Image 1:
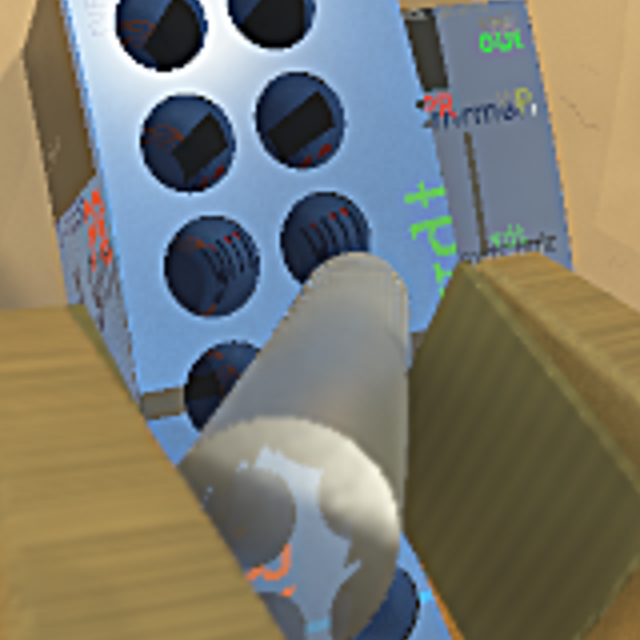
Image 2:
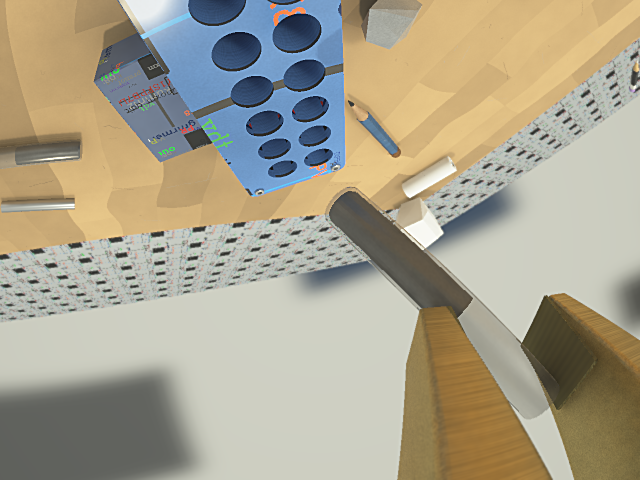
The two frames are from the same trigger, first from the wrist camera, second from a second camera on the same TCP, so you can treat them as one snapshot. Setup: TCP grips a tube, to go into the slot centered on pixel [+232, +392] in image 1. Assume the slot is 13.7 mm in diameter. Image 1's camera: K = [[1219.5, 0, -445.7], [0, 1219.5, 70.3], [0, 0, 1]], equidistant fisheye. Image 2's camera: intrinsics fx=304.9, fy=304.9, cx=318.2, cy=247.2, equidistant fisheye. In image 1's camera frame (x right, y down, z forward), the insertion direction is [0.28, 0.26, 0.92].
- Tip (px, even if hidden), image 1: [354, 311]
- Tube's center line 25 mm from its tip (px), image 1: [340, 356]
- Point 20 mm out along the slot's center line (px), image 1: [275, 391]
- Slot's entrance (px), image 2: [304, 76]
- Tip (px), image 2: [339, 203]
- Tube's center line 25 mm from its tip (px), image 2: [410, 267]
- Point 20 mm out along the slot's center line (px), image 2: [324, 121]
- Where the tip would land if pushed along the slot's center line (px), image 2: [297, 93]
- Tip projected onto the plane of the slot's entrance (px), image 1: [247, 335]
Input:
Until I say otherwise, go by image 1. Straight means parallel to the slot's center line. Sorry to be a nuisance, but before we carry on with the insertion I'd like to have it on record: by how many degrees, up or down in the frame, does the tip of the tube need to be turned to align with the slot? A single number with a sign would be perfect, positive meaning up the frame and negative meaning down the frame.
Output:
-9°
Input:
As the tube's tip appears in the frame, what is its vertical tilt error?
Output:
Tip tilted up
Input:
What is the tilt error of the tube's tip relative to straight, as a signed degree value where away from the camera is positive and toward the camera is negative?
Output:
+24°
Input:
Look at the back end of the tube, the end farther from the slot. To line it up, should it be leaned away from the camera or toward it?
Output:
Away
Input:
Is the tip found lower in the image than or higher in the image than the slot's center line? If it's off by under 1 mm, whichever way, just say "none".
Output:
Higher
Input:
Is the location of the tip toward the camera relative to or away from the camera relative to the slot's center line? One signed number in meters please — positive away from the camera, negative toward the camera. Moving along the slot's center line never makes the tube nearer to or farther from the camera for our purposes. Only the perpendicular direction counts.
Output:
0.0027
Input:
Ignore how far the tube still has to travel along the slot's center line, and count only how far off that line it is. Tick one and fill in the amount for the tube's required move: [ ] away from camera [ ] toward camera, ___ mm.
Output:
Toward camera, 2.7 mm
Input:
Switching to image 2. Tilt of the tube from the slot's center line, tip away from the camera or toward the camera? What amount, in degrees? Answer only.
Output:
Away, 4°
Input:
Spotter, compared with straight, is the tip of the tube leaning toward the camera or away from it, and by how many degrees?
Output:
Away from the camera, 4°
